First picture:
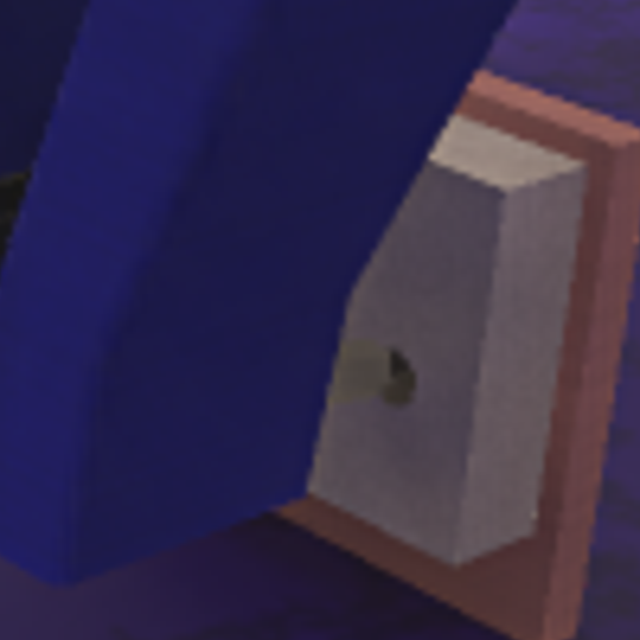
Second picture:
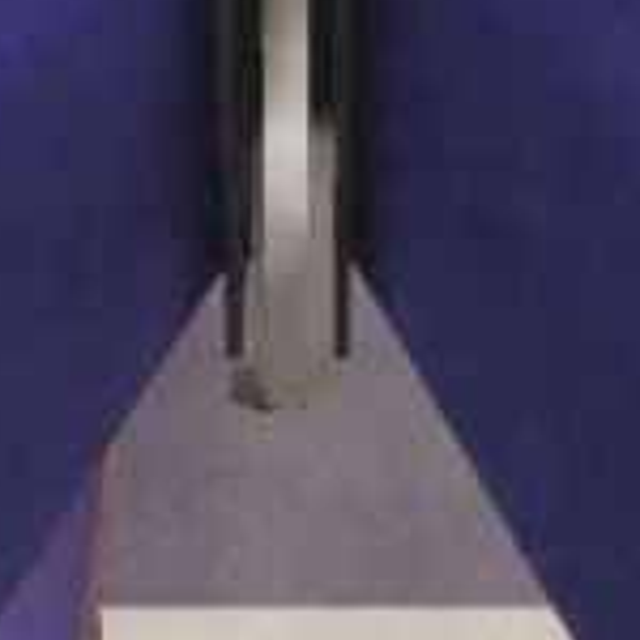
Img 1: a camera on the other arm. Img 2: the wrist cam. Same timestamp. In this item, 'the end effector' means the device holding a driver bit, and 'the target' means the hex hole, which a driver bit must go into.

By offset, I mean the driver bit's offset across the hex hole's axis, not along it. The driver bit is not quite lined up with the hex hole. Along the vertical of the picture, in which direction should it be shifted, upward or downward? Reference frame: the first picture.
Downward
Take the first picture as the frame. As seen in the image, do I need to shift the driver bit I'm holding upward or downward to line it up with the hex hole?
downward
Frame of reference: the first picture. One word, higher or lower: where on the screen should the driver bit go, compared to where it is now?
lower
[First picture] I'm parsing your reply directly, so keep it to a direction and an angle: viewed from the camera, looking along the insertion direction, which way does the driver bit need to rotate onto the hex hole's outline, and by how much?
clockwise 20°
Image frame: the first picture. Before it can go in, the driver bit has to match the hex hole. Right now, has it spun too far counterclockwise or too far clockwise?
counterclockwise
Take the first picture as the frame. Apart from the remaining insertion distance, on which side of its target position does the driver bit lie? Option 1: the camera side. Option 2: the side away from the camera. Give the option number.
2
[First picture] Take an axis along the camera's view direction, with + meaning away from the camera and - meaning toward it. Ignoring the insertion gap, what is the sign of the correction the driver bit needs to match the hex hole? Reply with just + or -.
-
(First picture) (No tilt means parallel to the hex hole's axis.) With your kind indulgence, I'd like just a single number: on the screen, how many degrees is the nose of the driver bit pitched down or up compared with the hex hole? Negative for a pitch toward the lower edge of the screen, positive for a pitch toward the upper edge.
-6°
